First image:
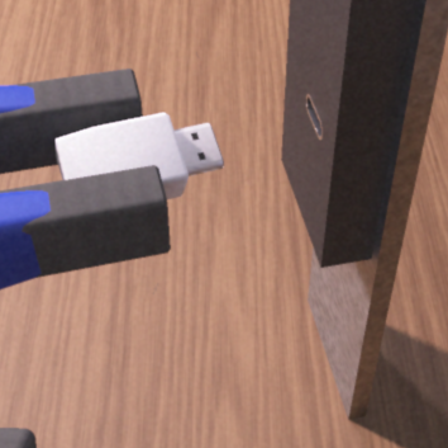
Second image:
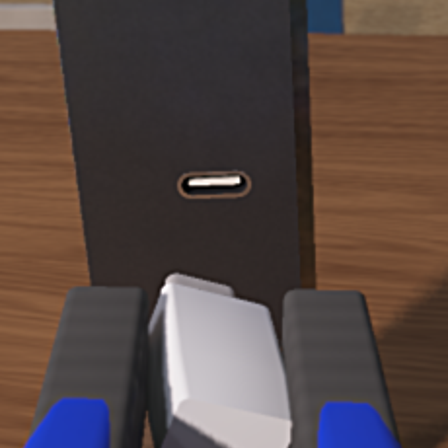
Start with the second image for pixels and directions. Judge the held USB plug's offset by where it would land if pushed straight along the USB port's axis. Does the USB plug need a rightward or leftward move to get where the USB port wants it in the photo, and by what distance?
Rightward, 0.6 mm

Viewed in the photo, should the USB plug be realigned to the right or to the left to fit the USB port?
Right

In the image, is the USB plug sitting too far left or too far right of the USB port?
Left

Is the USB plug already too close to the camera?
No

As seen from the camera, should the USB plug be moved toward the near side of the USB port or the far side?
near

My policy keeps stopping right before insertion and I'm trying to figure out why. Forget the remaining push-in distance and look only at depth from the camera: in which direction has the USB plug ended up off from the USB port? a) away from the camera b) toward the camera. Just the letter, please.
a

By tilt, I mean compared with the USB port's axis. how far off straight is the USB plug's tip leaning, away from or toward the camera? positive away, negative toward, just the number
+3°

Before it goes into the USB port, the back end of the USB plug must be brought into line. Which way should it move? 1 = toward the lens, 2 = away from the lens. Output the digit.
2

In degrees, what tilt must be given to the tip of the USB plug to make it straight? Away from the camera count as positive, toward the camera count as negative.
-3°

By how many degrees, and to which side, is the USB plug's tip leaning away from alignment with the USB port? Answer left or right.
8 degrees, left

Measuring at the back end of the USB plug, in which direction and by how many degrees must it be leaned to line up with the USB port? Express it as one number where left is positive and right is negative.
+8°

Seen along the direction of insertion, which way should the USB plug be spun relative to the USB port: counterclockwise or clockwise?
It should be spun counterclockwise.

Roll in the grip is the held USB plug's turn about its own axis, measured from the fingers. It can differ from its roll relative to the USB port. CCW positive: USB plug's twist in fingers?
-19°
